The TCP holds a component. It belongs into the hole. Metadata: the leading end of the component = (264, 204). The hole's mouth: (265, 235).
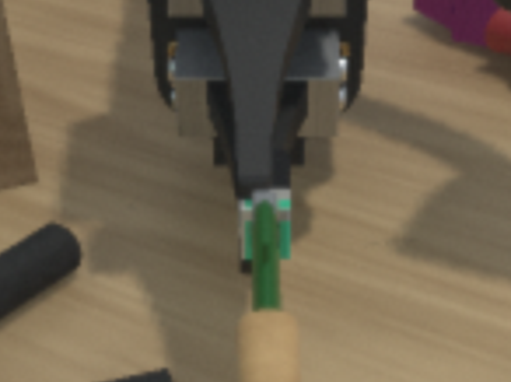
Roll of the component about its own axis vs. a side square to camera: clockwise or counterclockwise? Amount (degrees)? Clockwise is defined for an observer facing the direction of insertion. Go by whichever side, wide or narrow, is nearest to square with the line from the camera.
Unclear from this view: probably between 9° clockwise and 19° counterclockwise. A closer look or another angle would help.
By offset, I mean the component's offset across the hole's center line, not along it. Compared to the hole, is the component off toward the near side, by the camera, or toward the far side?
Toward the near side, 7.0 mm.
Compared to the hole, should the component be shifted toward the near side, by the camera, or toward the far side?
Toward the far side, 7.0 mm.
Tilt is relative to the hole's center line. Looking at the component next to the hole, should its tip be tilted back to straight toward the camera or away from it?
Its tip should be tilted back away from the camera.
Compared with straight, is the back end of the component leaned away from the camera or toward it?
Away from the camera
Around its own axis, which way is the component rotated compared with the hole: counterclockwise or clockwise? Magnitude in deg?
Hard to tell from this view: probably between 12° clockwise and 16° counterclockwise. A closer look or another angle would help.
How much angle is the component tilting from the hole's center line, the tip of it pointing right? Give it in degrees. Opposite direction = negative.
-1
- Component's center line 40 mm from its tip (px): (268, 367)
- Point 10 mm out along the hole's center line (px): (265, 266)
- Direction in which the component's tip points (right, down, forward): [-0.02, -0.62, 0.78]
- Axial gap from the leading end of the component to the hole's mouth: 1.6 mm
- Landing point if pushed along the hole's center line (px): (264, 199)
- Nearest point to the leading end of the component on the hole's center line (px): (265, 240)
